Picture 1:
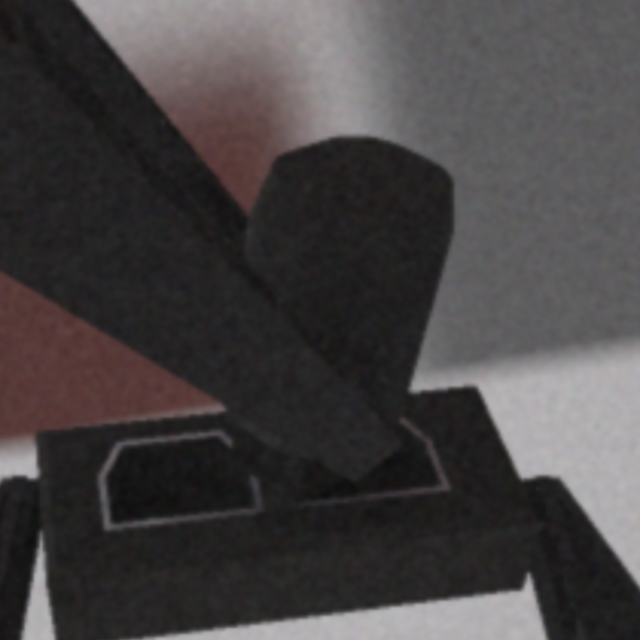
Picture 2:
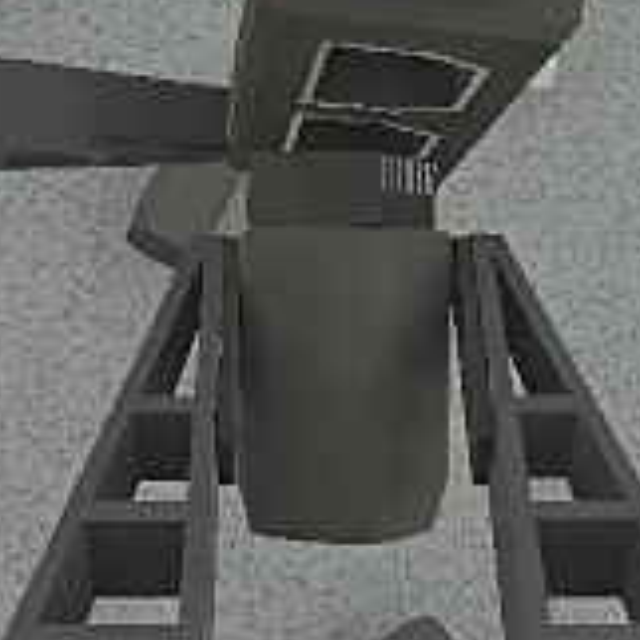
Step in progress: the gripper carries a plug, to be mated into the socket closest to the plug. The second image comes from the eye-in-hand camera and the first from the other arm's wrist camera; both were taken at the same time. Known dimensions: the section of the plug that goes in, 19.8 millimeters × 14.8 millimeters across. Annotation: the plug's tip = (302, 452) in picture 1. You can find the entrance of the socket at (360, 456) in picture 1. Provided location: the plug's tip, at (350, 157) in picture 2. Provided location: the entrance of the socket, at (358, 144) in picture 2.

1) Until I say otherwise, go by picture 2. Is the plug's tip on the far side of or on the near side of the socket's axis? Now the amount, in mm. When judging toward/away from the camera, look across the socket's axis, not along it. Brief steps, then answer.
Picture 2: tip at (350, 157), socket at (358, 144)
Picture 1: tip at (302, 452), socket at (360, 456)
Let g be the gap along the axis, d the offset away from picture 2's camera, and s the offset to the right in picture 2
s ≈ -0.8 mm
In picture 2 it looks 1.6 mm out along the axis: 0.97 g + 0.25 d = 1.6
In picture 1 it looks -7.9 mm across the axis (right is positive): 0.91 d - 0.42 s = -7.9
Solving: g = 4.0 mm, d = -9.1 mm
Answer: near side, 9.1 mm
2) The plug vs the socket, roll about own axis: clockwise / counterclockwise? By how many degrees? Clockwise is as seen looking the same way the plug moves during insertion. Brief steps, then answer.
Across its tip, its midline runs from (294, 159) to (409, 155)
Matched to the socket, that would run from (285, 155) to (415, 159)
So it's rolled about 36° counterclockwise
Answer: counterclockwise, 36°
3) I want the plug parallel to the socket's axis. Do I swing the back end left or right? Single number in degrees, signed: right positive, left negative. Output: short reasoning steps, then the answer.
Tip at (350, 157)
30 mm back along its center line: (345, 423)
If it were straight, that would be at (329, 422)
The difference has a component of 16.2 px right
At about 9.0 px/mm, that's 16.2 / 9.0 = 1.8 mm
Its back end leans asin(1.8 / 30) = 3° that way, so its tip points left
Answer: -3
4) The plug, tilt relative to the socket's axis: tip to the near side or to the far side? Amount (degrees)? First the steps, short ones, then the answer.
If it were straight, the plug would be seen about 76° from end-on
It's seen about 85° from end-on
Its back end leans 85 - 76 = 9° to the far side, so its tip points to the near side
Answer: near side, 9°
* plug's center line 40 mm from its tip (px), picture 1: (360, 187)
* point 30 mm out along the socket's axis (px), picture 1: (379, 285)
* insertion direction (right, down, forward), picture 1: [-0.01, 0.70, 0.71]
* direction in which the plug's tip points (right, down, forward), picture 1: [-0.14, 0.76, 0.63]
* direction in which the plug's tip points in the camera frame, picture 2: [0.02, -1.00, 0.02]
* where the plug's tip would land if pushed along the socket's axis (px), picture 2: (353, 123)
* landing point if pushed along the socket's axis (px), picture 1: (301, 472)
